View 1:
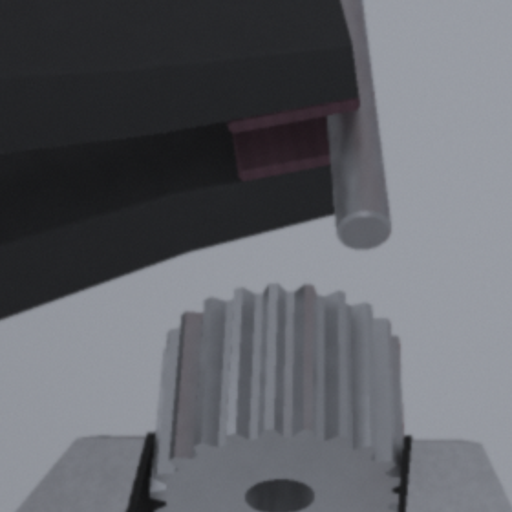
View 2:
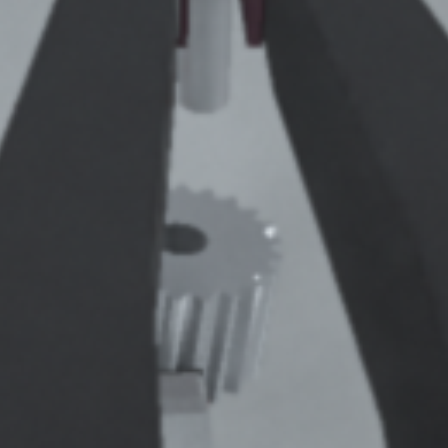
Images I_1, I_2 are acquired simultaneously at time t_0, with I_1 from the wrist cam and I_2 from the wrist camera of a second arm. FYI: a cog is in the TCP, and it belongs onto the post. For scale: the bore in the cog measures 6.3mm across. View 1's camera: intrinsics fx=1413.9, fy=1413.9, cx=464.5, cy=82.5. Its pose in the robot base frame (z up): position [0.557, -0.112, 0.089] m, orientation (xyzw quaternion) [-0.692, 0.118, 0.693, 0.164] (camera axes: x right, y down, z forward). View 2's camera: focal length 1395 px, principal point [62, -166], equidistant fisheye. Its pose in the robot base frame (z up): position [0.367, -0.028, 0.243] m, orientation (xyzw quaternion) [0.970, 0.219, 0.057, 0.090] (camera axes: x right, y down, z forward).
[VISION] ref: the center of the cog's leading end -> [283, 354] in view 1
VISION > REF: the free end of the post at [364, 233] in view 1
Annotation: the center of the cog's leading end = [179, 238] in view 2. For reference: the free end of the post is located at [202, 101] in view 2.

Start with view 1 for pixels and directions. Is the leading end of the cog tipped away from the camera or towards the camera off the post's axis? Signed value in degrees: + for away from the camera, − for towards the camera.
-5
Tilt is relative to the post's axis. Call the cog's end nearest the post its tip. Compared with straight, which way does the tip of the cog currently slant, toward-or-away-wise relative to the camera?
Toward the camera
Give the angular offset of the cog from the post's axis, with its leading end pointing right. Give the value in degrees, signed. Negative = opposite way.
3
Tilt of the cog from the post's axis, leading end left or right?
right
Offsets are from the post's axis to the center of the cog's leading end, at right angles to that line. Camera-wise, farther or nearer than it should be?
Farther
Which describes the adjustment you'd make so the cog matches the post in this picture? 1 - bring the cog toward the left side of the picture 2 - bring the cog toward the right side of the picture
2
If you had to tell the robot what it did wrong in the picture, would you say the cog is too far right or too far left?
I'd say it's too far left.
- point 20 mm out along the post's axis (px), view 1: [380, 388]
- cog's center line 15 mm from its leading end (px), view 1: [279, 494]
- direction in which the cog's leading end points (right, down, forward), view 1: [-0.07, -0.71, 0.70]
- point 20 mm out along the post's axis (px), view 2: [196, 241]
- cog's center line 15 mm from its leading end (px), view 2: [164, 343]
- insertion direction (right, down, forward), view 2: [-0.02, -0.93, -0.38]
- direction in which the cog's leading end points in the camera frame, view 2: [0.07, -0.95, -0.32]
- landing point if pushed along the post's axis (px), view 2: [183, 149]
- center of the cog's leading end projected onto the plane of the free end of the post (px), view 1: [279, 262]
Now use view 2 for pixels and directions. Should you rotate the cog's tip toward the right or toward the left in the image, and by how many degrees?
Toward the left, 5°
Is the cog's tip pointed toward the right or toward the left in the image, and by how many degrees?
Toward the right, 5°
